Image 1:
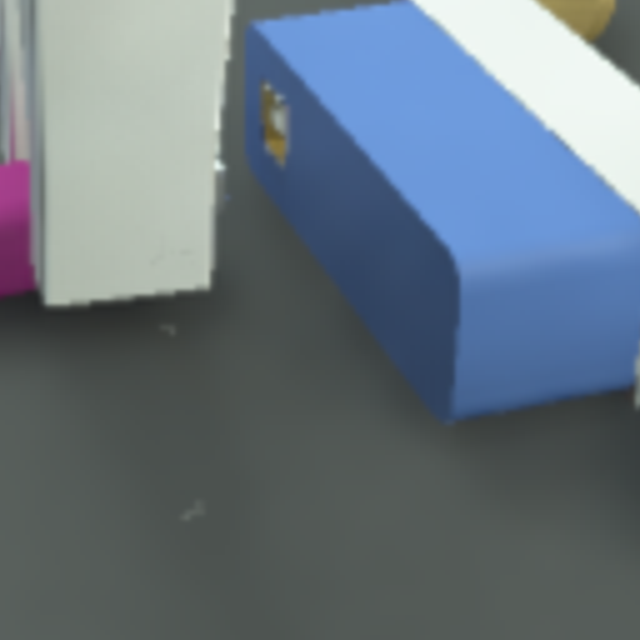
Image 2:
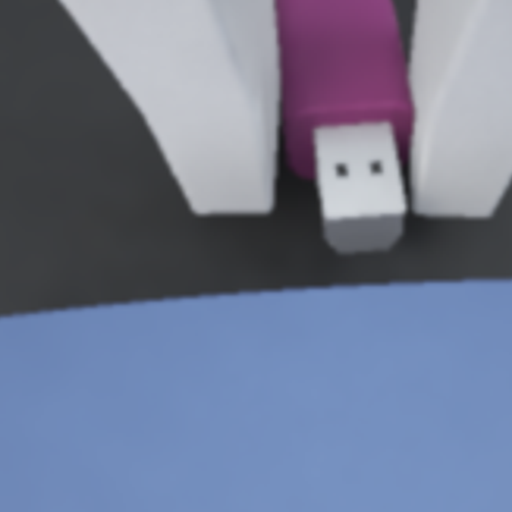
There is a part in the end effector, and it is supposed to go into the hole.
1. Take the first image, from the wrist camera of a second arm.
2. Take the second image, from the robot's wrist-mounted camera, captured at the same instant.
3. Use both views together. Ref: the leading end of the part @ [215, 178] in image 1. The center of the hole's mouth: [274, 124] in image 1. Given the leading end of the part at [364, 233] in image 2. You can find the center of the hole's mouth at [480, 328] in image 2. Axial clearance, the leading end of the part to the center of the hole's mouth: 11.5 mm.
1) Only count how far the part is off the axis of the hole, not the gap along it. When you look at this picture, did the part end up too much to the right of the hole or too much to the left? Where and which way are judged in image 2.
left

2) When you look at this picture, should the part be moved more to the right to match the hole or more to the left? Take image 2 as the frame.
right

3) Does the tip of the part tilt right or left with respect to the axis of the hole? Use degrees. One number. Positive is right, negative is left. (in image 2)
2

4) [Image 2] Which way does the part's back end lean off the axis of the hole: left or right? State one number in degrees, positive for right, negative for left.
-2

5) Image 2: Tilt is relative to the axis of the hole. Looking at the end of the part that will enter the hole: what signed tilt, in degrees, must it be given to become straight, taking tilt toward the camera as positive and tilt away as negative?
-4°

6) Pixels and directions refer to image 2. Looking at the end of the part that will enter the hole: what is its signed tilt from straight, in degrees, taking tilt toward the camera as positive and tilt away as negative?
4°
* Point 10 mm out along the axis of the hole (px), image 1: [201, 135]
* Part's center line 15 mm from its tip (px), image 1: [102, 206]
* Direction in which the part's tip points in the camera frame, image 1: [0.95, -0.25, 0.21]
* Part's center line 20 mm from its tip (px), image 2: [343, 92]
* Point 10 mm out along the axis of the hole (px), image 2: [466, 238]
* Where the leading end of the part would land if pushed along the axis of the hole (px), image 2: [375, 336]
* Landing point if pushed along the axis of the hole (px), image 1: [301, 165]

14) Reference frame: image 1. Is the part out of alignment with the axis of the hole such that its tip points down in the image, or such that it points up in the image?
Up
